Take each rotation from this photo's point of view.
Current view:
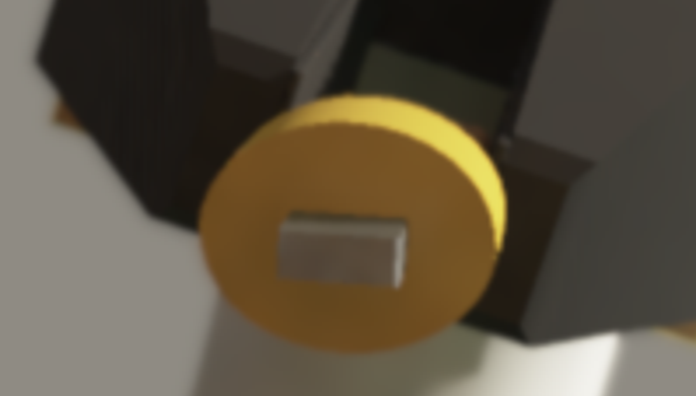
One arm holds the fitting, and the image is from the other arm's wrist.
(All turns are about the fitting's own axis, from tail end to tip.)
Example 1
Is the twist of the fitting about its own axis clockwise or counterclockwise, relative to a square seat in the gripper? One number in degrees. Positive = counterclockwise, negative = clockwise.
+15
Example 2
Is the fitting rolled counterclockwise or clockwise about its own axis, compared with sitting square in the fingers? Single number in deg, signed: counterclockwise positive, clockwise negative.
+15
